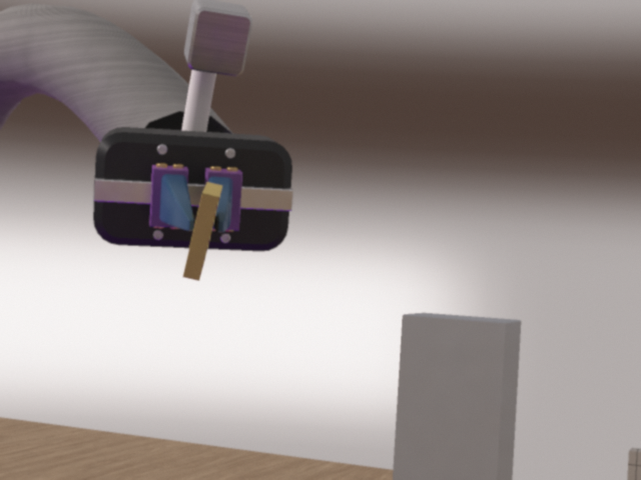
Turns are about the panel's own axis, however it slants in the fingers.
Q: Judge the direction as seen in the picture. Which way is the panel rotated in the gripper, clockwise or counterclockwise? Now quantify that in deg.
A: Clockwise, 10°

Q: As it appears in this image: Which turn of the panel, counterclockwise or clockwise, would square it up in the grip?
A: Counterclockwise

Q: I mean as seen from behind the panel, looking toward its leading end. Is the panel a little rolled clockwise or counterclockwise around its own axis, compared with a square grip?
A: Counterclockwise
